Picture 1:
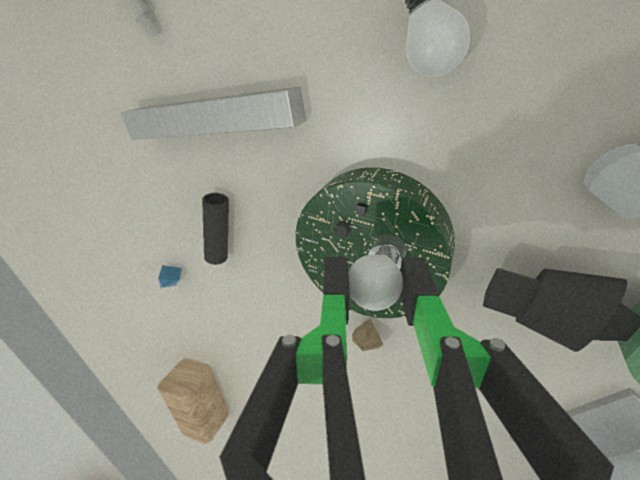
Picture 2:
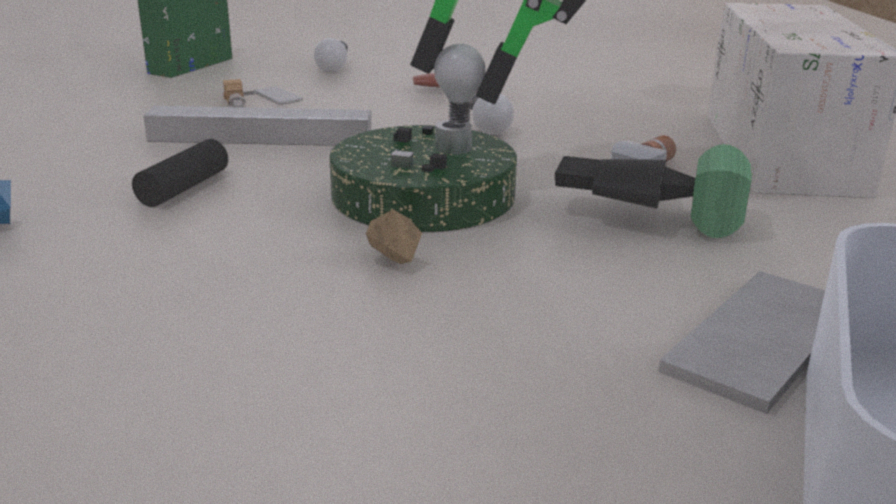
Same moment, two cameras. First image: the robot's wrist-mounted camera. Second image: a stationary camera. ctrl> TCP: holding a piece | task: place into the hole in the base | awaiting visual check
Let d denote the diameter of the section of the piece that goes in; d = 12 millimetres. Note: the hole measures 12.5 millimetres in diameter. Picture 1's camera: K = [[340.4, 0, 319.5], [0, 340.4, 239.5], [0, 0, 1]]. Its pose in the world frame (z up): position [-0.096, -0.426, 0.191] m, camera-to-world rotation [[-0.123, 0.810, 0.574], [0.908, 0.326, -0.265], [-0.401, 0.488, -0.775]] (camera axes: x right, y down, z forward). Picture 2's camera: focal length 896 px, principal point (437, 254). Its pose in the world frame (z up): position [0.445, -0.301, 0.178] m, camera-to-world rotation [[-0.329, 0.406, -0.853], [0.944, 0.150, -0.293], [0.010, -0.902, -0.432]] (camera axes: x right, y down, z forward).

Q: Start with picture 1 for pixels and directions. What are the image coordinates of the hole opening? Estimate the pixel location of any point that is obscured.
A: (384, 260)

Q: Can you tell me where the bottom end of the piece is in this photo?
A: (389, 253)

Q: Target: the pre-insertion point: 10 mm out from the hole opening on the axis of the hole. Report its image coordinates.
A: (379, 270)

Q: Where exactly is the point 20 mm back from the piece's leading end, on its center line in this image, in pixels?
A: (378, 273)

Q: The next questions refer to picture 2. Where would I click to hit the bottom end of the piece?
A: (459, 121)

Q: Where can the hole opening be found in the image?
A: (453, 124)

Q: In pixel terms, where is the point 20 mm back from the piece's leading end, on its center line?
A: (459, 84)

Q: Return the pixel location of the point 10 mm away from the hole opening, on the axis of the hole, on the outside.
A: (454, 106)

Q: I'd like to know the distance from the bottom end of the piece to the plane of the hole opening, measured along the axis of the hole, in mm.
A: 0.3

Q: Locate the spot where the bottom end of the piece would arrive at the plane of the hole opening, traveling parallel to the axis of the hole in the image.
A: (459, 122)

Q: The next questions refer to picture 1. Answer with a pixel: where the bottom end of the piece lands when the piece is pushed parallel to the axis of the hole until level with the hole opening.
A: (389, 253)

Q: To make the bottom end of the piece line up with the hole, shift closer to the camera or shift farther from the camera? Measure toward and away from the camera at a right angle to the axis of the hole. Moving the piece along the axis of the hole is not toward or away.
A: farther

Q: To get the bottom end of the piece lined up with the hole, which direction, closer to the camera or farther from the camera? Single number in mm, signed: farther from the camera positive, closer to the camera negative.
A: +5.6
